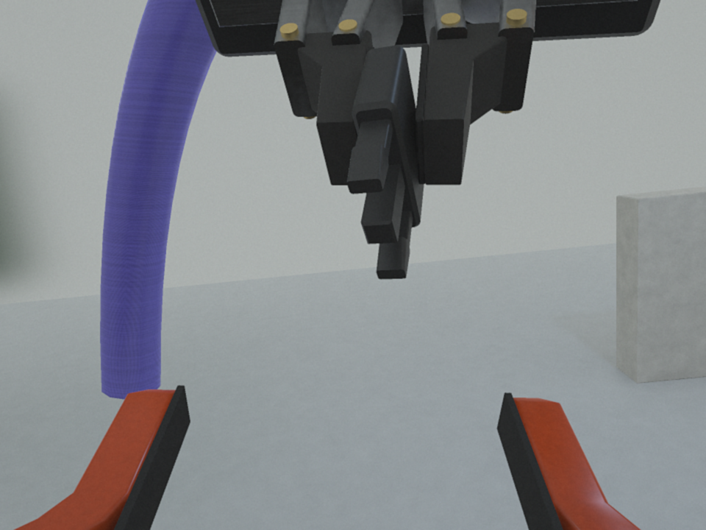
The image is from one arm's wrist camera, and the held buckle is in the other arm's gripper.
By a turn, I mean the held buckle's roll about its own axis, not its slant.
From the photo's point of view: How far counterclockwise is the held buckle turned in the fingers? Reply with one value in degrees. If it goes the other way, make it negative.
7

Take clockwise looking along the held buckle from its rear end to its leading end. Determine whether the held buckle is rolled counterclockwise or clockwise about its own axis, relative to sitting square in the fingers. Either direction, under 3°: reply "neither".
clockwise

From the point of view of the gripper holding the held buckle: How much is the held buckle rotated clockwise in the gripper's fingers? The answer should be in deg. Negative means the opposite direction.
7
